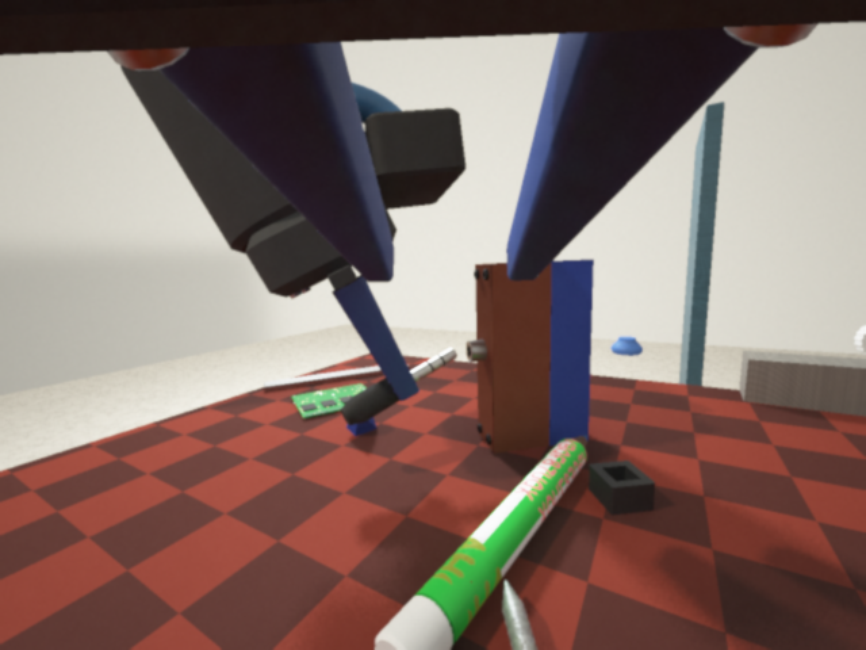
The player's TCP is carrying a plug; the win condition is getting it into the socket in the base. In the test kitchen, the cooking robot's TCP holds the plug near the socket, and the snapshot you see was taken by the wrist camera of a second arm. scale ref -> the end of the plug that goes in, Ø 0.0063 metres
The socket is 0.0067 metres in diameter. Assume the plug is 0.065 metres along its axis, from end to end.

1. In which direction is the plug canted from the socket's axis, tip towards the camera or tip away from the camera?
Away
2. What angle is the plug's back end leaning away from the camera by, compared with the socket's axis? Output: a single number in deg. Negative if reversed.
-16
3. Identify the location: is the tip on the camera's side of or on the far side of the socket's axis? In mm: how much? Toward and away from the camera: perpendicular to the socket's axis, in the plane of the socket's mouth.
Can't tell exactly from this view: somewhere between 8 mm to the camera's side and 3 mm to the far side. I'd look again from closer, or from another side.
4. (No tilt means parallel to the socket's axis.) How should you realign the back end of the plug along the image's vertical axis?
Tilt it up
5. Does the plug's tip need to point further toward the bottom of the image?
Yes
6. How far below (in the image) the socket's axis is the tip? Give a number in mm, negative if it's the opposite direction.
0
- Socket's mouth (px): (468, 351)
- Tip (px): (454, 352)
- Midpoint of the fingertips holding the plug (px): (407, 389)
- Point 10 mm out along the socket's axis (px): (450, 352)
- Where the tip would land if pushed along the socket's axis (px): (468, 351)
